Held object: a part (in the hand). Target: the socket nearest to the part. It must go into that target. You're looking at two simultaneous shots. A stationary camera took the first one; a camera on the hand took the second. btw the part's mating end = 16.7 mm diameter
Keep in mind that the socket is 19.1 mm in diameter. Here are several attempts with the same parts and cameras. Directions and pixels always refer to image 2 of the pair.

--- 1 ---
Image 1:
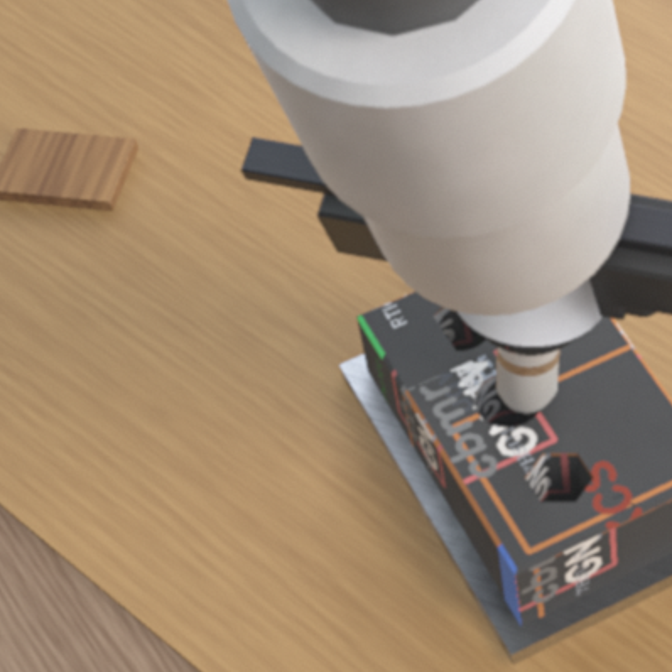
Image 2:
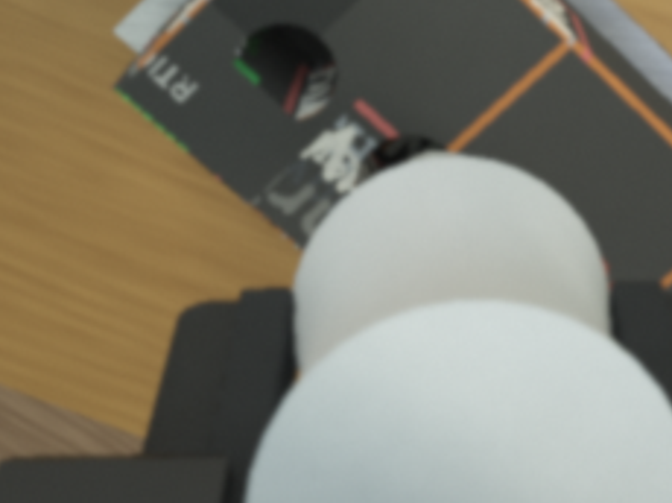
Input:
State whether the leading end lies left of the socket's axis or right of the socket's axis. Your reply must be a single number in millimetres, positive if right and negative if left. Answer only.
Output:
5

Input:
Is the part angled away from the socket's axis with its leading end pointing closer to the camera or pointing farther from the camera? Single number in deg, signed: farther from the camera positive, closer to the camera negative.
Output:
9

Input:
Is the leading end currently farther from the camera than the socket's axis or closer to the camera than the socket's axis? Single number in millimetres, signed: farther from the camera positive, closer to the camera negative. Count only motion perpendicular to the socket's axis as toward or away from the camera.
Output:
-1

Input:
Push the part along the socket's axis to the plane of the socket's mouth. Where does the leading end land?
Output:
[437, 181]

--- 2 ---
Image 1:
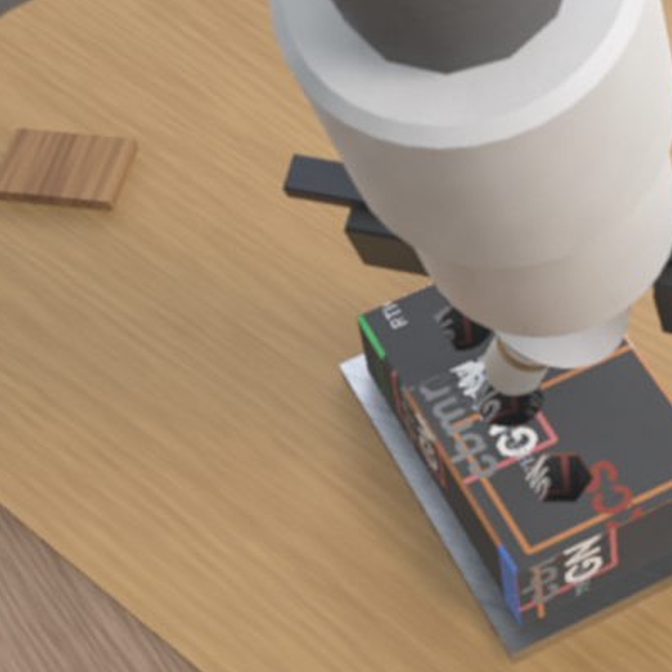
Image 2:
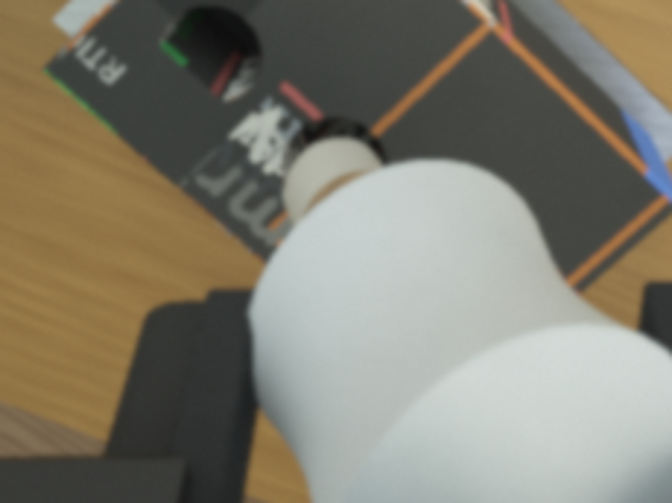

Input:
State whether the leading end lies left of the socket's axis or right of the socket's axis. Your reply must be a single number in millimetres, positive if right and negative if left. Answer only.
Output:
-1

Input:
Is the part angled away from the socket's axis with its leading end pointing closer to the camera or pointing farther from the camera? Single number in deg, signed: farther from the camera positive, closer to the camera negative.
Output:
7

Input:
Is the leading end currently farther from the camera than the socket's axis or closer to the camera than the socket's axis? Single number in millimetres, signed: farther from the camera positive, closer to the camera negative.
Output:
-2

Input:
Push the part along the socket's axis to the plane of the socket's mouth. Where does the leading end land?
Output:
[332, 153]
